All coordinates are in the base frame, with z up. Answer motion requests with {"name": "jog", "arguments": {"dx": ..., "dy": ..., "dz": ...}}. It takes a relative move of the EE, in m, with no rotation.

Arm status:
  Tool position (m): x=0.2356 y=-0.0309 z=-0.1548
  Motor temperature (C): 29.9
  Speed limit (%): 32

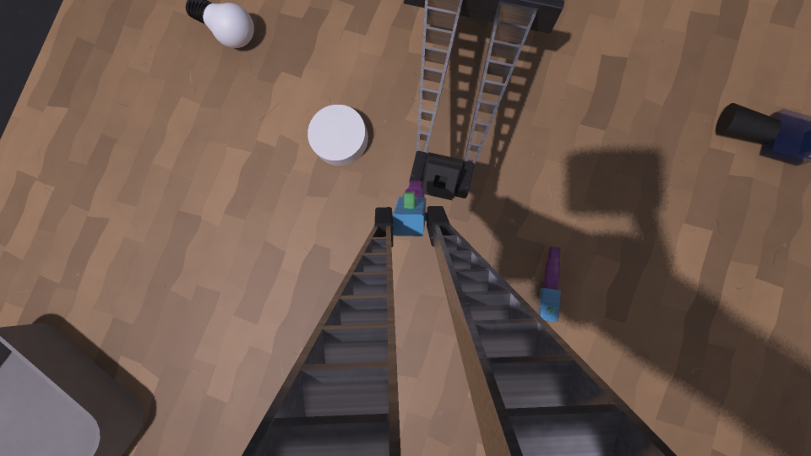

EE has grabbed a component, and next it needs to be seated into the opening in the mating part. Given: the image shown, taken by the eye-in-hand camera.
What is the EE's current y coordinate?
-0.0309 m
